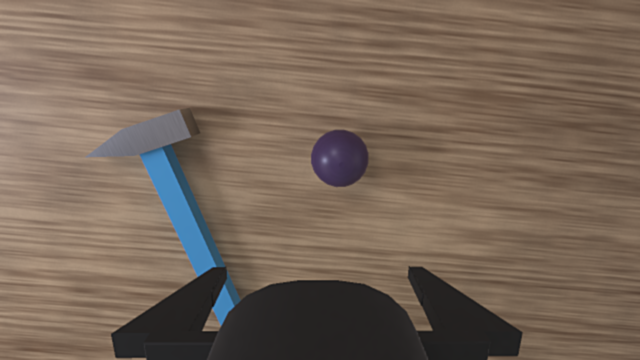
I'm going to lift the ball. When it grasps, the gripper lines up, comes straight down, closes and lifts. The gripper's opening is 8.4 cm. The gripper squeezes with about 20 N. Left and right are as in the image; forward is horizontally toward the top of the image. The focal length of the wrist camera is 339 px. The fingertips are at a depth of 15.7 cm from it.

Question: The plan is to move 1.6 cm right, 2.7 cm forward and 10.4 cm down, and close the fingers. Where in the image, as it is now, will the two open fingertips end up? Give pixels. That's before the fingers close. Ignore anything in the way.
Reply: [282, 165] and [396, 165]

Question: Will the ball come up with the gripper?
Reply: No.

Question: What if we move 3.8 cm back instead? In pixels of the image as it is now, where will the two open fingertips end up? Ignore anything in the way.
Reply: [232, 340] and [402, 340]

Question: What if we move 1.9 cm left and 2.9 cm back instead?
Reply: [191, 326] and [364, 325]

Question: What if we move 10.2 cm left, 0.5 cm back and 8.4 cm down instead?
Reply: [112, 215] and [232, 215]

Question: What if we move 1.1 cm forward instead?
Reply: [225, 251] and [409, 250]

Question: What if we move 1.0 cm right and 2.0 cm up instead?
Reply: [239, 298] and [445, 297]

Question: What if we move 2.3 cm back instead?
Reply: [230, 314] and [404, 313]

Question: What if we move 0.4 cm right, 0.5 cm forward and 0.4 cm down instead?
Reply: [237, 259] and [416, 258]

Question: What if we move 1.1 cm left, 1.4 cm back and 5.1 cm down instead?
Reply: [231, 248] and [367, 247]
